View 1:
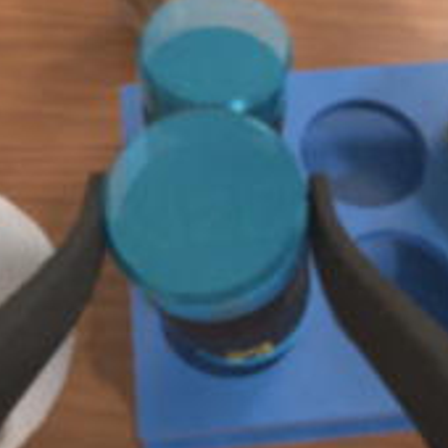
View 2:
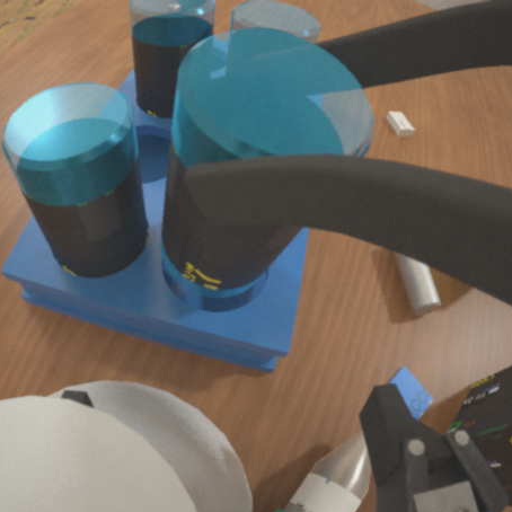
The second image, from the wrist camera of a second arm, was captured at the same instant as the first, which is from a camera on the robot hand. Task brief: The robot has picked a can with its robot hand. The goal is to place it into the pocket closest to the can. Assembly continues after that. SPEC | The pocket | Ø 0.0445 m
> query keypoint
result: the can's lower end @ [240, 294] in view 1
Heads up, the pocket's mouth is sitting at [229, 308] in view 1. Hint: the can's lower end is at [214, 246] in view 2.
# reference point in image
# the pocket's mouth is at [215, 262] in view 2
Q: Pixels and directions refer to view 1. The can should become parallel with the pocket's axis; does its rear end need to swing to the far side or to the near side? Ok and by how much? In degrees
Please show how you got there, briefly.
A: Leading end at [240, 294]
50 mm back along its center line: [221, 250]
If it were straight, that would be at [246, 221]
The difference has a component of 29.3 px to the near side
At about 3.6 px/mm, that's 29.3 / 3.6 = 8.1 mm
Its rear end leans asin(8.1 / 50) = 9° that way, so its leading end points to the far side
Answer: 9° to the far side

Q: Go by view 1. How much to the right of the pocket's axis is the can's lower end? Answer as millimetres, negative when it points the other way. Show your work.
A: Leading end at [240, 294], pocket at [229, 308]
Gap along the axis ≈ 6.0 mm
Pushed straight in, it lands at [239, 301]
Its miss has a component of 9.2 px right
Scale that way ≈ 3.21 px/mm
Offset = 9.2 / 3.21 = 2.9 mm
Answer: +2.9

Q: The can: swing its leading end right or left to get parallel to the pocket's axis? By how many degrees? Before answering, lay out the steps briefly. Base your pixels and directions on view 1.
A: Leading end at [240, 294]
50 mm back along its center line: [221, 250]
If it were straight, that would be at [246, 221]
The difference has a component of 23.1 px left
At about 3.99 px/mm, that's 23.1 / 3.99 = 5.8 mm
Its rear end leans asin(5.8 / 50) = 7° that way, so its leading end points right
Answer: 7° left

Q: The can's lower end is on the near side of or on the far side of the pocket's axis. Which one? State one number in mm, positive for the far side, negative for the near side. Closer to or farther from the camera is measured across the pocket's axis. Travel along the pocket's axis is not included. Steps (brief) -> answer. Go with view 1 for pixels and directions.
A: View 1: leading end at [240, 294], pocket at [229, 308]
View 2: leading end at [214, 246], pocket at [215, 262]
Let g be the gap along the axis, d the offset away from view 1's camera, and s the offset to the right in view 1
s ≈ 2.9 mm
In view 1 it looks 4.3 mm out along the axis: 0.35 g + 0.94 d - 0.01 s = 4.3
In view 2 it looks 6.0 mm out along the axis: 0.51 g + 0.27 d + 0.82 s = 6.0
Solving: g = 5.8 mm, d = 2.4 mm
Answer: +2.4
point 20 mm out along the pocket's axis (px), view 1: [231, 283]
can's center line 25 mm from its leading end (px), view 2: [226, 219]
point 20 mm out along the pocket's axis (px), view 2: [219, 234]
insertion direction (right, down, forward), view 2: [-0.05, 0.49, 0.87]
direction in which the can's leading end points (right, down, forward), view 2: [-0.14, 0.32, 0.93]
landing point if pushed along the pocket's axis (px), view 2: [213, 254]

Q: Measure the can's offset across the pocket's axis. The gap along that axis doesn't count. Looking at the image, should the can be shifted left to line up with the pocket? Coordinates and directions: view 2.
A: No

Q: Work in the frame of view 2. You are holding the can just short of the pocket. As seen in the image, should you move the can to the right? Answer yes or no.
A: Yes

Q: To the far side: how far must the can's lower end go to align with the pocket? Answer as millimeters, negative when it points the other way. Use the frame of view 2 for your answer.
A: -3.5

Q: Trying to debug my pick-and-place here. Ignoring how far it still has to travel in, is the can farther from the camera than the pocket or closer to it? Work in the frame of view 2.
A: Farther
